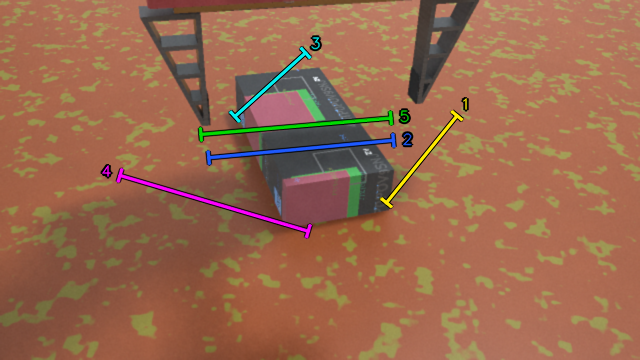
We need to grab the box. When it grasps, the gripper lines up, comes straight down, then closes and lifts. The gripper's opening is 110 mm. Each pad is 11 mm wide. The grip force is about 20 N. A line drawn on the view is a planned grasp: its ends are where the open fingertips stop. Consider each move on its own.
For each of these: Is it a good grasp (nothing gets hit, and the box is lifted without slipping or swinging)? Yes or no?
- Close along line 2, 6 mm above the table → Yes
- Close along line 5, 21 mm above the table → Yes
